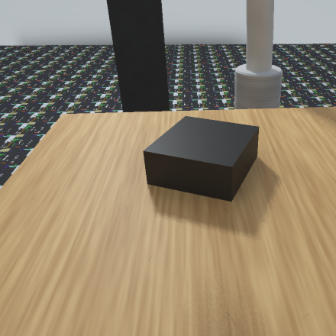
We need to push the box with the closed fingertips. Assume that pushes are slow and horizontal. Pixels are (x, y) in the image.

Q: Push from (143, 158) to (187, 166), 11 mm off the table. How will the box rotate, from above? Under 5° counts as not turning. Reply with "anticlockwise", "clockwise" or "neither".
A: anticlockwise
